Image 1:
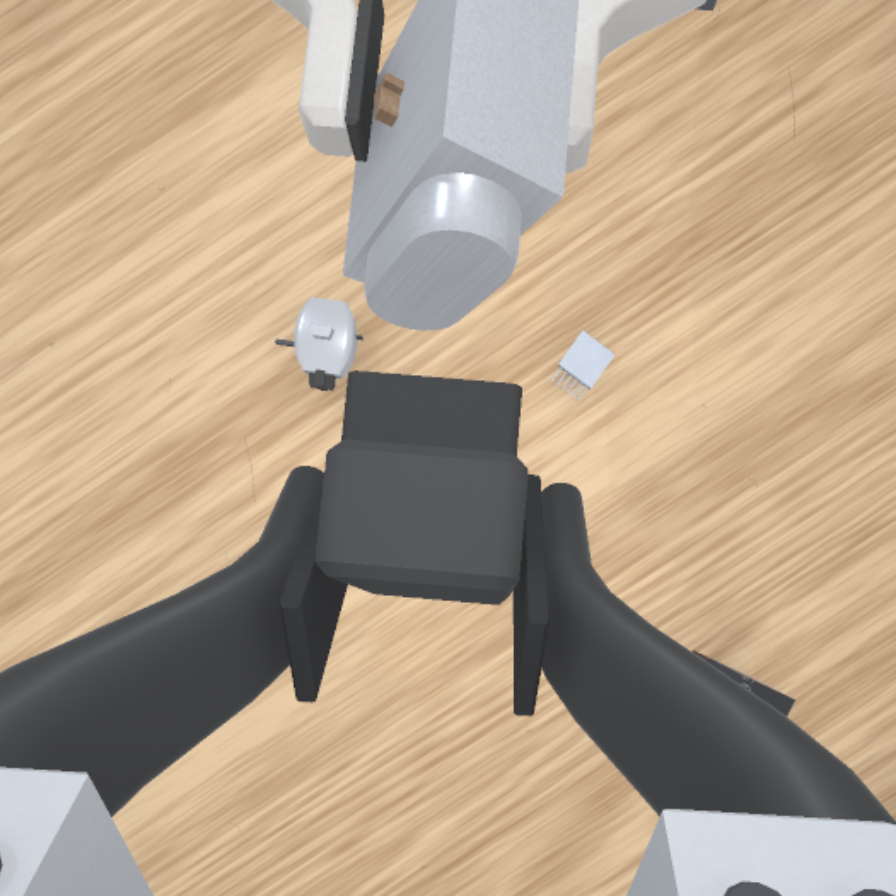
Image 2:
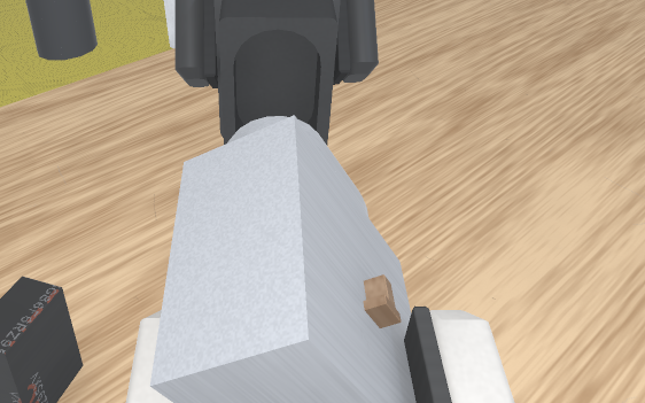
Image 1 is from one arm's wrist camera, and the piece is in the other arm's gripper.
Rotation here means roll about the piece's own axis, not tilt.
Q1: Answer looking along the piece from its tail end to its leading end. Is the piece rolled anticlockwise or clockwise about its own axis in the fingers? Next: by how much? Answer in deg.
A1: 30 degrees anticlockwise

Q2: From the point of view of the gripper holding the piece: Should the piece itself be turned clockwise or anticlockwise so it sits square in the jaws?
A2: Clockwise

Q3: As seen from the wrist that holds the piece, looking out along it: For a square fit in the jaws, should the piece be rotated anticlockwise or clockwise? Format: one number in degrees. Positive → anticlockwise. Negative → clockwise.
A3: -30

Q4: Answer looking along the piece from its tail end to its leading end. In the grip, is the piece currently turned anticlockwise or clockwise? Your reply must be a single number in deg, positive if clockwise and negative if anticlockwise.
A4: -30
